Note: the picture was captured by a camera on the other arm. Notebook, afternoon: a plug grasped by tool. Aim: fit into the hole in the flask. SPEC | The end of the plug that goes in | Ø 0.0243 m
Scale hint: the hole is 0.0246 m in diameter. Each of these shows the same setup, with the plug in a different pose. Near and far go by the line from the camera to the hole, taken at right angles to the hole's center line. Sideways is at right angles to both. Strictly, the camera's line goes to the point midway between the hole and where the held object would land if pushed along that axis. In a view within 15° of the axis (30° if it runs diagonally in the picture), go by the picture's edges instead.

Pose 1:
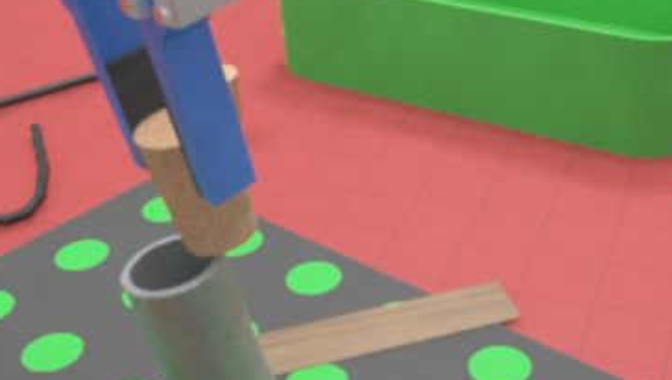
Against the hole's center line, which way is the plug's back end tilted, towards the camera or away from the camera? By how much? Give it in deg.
0°
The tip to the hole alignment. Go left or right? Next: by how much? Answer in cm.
1.59 cm left
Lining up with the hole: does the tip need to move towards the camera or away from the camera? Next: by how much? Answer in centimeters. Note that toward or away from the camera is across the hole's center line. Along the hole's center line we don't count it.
0.55 cm towards
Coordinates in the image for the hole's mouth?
(172, 263)

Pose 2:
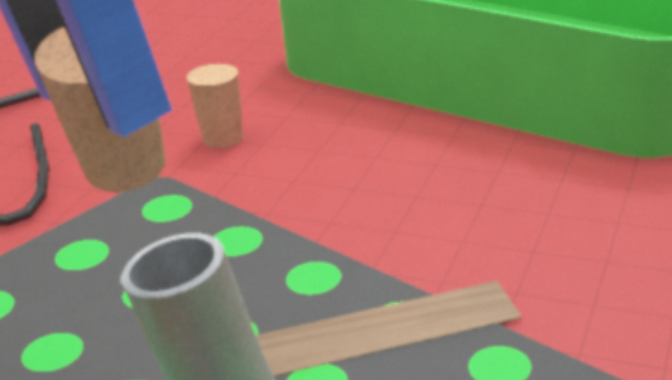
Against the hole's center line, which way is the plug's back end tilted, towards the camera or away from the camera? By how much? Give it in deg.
14° towards
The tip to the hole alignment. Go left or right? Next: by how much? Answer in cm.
0.14 cm right
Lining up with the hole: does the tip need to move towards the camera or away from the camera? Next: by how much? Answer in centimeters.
0.36 cm towards
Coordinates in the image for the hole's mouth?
(172, 263)

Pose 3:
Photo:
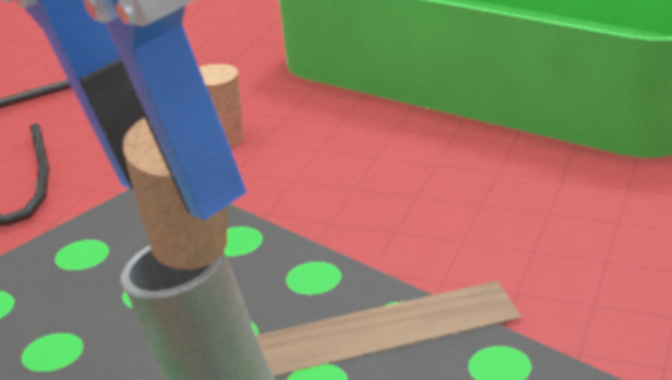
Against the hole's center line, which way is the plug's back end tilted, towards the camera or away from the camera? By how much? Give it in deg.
16° towards
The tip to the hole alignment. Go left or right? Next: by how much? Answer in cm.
0.67 cm left
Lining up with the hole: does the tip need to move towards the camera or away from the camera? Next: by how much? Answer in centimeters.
0.21 cm towards
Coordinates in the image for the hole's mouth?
(172, 263)

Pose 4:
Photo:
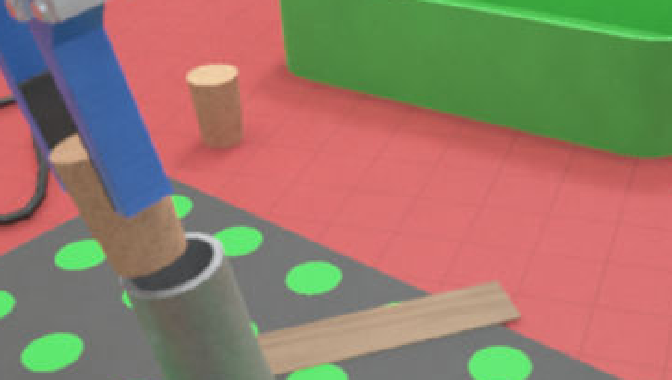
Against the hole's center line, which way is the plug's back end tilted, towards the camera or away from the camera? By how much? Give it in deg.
7° away
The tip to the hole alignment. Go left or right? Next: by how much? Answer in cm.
0.45 cm right
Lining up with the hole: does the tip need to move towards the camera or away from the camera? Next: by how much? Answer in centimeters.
0.34 cm towards
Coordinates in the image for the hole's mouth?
(172, 263)

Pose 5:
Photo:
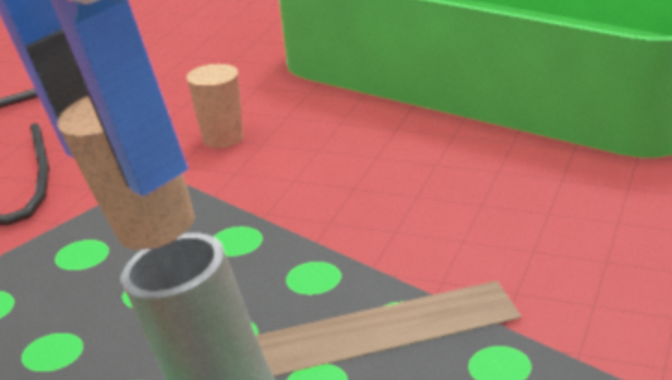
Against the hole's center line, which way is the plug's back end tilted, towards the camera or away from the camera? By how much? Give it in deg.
0°
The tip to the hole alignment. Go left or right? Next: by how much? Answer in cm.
0.00 cm
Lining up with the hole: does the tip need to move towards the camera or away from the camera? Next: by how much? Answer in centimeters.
0.00 cm
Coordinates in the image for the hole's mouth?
(172, 263)

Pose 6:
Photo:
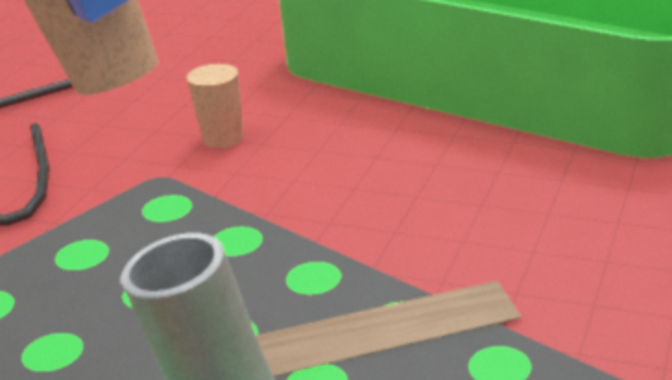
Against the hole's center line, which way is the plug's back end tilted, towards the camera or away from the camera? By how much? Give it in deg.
7° away
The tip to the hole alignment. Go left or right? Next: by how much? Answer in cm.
0.52 cm left
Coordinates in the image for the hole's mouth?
(172, 263)

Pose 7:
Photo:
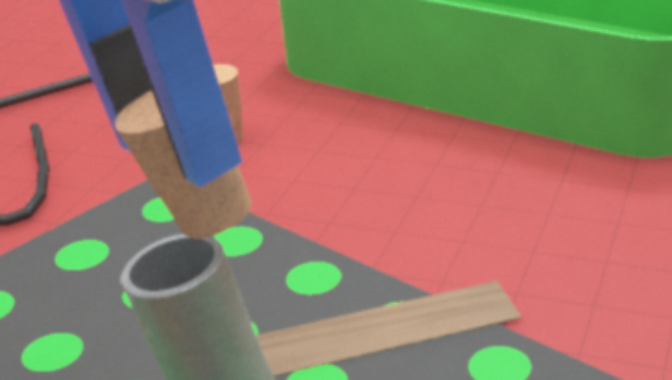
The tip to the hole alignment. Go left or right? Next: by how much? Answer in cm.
1.64 cm left
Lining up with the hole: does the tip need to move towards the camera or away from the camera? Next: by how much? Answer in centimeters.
0.68 cm towards
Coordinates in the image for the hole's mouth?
(172, 263)

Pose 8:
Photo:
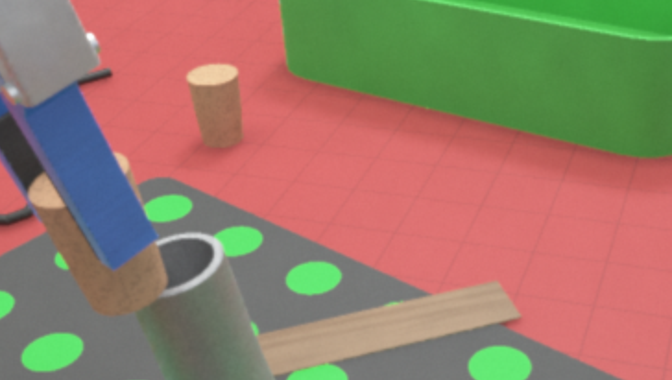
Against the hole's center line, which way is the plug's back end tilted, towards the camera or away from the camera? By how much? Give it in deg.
0°
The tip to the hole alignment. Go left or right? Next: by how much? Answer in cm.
1.35 cm right
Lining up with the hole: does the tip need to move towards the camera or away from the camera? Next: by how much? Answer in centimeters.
0.50 cm away
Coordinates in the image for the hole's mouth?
(172, 263)
